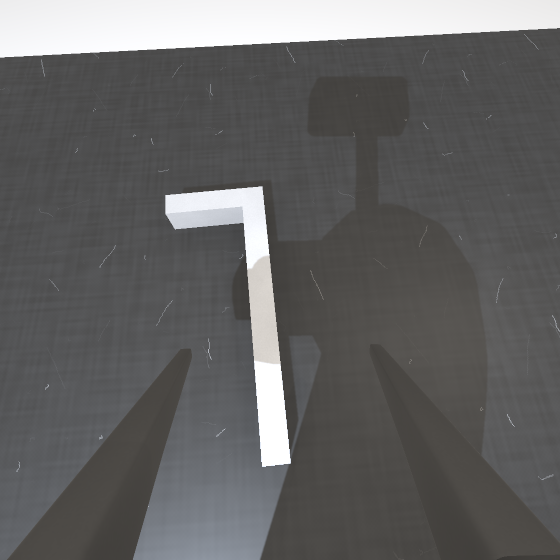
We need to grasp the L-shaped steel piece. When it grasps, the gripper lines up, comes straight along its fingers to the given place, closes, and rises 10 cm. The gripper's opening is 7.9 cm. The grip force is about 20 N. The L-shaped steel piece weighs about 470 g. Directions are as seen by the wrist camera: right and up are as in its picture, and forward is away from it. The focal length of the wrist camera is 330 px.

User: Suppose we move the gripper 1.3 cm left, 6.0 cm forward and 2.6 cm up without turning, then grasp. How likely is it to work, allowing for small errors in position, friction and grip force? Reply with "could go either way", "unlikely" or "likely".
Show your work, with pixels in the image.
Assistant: Open fingertips: (197, 290) and (323, 287)
Their height above the table: 0.7 cm
Way in: clear.
The fingers overlap it by 2.2 cm from their tips.
Width at the pads: 1.5 cm
Once gripped, the pads press on it head-on.
Weight: about 470 g
Center of mass: (248, 284)
The pads can hold that.
Answer: likely

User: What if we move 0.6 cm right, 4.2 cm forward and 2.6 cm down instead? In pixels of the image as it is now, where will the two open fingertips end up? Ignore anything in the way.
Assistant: (222, 381) and (360, 378)

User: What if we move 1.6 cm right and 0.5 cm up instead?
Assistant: (226, 341) and (404, 337)

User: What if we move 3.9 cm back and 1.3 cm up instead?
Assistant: (159, 340) and (402, 334)

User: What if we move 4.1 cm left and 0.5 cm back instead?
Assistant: (92, 355) and (277, 350)

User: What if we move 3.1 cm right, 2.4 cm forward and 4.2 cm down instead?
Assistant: (263, 423) and (416, 420)

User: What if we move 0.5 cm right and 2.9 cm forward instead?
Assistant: (215, 340) and (363, 337)

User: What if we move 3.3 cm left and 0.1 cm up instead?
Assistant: (116, 351) and (294, 347)
